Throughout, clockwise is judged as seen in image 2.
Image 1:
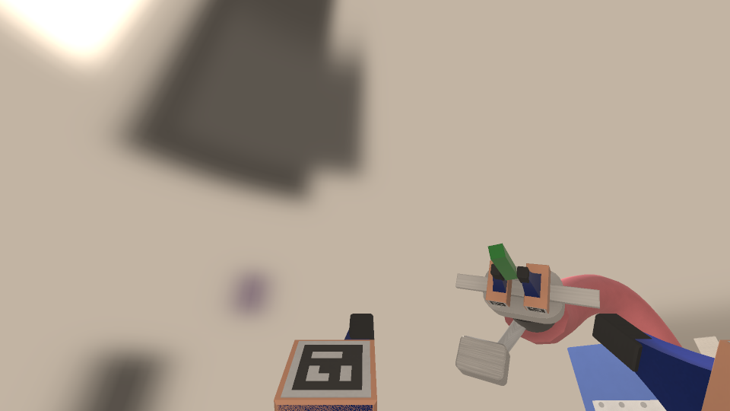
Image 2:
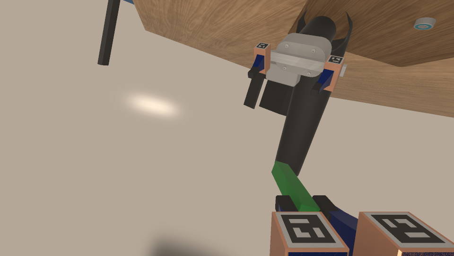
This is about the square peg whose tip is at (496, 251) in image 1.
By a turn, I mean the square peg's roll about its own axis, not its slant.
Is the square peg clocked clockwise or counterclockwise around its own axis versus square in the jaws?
Clockwise

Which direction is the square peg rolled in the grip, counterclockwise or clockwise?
Clockwise

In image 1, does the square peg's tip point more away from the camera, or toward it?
Toward
